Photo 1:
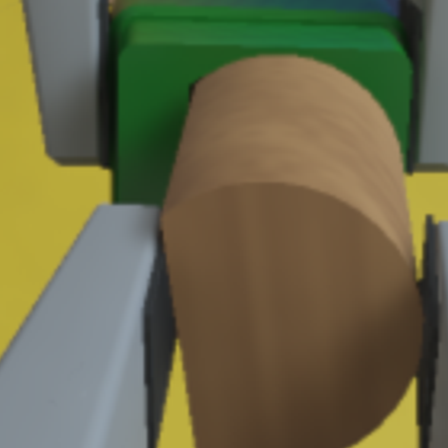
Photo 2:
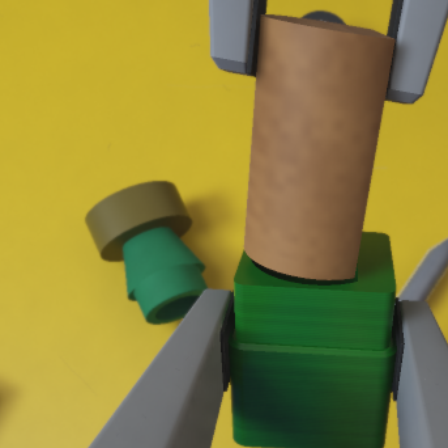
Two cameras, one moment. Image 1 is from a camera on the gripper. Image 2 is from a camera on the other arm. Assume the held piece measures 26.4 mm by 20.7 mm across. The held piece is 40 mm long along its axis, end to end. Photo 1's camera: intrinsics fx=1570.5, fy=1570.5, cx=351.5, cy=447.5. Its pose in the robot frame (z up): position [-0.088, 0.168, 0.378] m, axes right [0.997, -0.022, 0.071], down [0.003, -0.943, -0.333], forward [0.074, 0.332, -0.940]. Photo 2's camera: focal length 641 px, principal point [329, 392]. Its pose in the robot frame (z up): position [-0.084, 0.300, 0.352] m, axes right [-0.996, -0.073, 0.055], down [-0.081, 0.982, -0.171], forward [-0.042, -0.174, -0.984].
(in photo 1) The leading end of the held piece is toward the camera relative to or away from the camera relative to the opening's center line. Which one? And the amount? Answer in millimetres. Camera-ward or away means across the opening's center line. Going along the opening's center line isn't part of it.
Toward, 1.2 mm

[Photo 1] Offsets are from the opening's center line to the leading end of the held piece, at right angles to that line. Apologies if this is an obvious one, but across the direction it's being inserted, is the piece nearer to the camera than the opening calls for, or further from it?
nearer

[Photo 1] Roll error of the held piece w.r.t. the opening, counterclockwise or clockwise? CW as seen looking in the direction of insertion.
Counterclockwise

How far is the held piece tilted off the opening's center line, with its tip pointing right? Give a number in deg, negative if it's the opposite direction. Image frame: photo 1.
6

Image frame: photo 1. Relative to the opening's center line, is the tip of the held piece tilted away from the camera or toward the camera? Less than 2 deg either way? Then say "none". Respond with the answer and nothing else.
none
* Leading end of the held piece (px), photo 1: [279, 178]
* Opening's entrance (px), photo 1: [263, 190]
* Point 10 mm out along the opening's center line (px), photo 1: [269, 218]
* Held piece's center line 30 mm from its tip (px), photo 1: [270, 287]
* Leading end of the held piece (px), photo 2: [310, 253]
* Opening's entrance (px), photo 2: [317, 256]
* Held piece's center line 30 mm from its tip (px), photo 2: [331, 90]
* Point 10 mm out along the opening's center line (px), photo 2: [320, 207]
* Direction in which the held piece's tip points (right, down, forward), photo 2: [-0.14, 0.84, 0.53]
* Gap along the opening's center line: 1.2 mm
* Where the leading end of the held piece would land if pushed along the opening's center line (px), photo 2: [309, 258]
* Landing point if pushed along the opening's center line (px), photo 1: [278, 175]

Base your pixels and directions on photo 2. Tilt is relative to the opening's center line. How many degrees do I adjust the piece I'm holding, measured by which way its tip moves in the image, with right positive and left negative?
5°

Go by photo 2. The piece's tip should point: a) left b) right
b
